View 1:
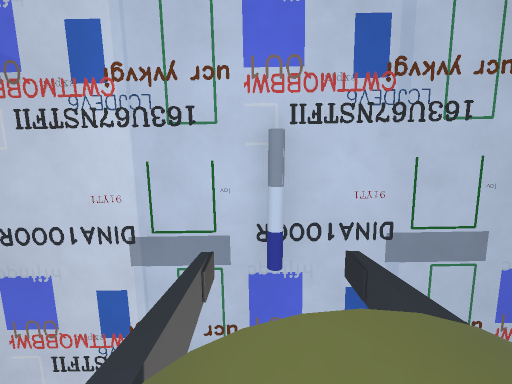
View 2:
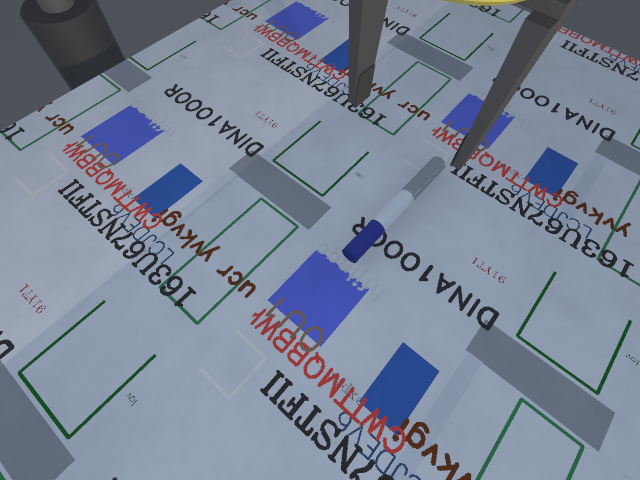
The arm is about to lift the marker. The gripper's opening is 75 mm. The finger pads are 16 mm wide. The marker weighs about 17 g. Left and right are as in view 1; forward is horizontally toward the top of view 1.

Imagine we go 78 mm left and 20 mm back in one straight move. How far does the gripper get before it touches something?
All the way
